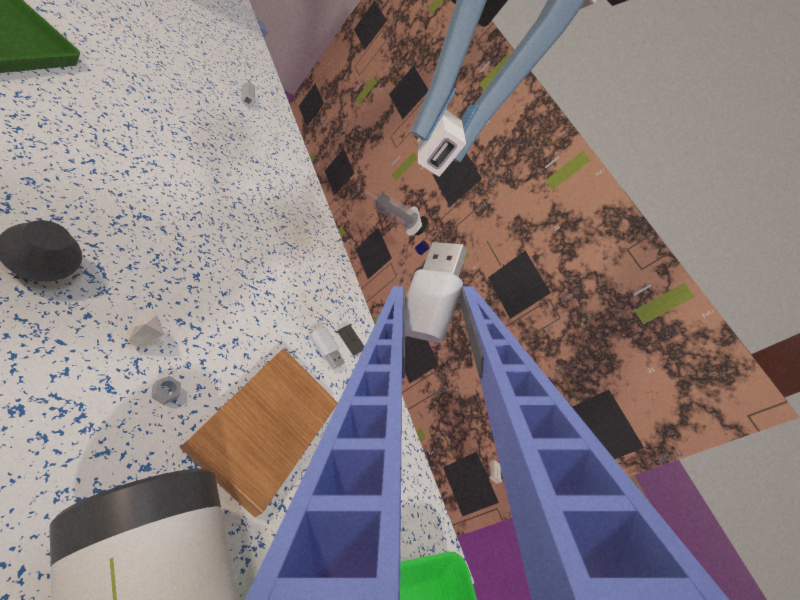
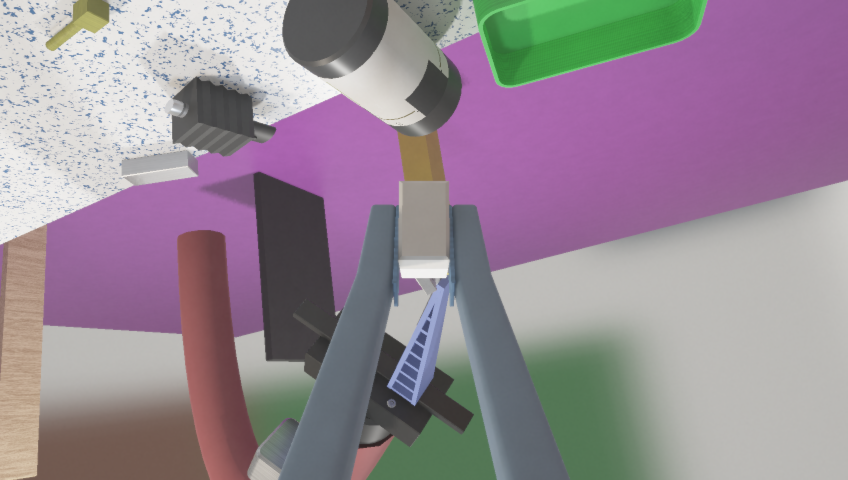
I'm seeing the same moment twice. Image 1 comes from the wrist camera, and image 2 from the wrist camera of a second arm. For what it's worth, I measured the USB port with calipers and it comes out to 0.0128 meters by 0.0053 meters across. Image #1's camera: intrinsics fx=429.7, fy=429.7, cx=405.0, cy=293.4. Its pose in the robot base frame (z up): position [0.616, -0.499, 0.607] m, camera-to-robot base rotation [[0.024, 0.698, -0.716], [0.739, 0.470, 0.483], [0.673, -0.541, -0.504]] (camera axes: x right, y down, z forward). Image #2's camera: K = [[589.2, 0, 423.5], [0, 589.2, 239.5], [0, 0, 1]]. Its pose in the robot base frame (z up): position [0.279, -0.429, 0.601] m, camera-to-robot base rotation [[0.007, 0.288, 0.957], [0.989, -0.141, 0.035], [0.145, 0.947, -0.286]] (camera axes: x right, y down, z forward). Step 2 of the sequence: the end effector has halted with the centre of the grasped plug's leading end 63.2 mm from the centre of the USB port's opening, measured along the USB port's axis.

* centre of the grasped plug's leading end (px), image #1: (449, 246)
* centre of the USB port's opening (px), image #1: (441, 153)
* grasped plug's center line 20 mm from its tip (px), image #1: (431, 297)
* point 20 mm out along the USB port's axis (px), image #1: (444, 177)
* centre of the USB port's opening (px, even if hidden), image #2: (424, 243)
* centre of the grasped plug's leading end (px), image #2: (424, 280)
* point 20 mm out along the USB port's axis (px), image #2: (424, 258)
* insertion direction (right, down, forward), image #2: [0.00, -0.24, -0.97]
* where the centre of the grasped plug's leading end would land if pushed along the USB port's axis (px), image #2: (424, 240)
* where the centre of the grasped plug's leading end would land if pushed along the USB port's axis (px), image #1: (440, 155)
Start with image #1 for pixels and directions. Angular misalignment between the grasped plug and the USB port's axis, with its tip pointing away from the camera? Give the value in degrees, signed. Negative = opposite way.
-23
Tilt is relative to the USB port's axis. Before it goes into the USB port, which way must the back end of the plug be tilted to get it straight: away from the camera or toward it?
The back end must be tilted 23° toward the camera.
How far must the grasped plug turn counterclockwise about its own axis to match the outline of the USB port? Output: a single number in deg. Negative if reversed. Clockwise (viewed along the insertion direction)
+32
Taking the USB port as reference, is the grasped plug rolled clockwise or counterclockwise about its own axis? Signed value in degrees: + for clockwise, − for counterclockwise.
+32
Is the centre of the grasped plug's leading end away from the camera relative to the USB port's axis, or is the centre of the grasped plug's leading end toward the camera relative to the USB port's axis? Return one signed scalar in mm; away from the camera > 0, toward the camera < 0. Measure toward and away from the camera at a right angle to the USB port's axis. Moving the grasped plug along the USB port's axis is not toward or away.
+1
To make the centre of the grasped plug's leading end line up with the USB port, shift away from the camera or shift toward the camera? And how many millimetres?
1 mm toward
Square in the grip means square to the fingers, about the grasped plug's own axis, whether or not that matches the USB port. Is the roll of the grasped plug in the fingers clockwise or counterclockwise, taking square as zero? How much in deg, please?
28° counterclockwise
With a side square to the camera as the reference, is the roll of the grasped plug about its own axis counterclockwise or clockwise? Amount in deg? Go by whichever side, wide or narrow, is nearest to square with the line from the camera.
31° counterclockwise
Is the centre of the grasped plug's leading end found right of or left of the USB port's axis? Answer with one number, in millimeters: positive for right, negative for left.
0
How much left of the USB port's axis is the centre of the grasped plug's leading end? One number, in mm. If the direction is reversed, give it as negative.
0
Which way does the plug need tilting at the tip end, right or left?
Left
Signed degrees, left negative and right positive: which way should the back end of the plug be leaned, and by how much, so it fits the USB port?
+22°
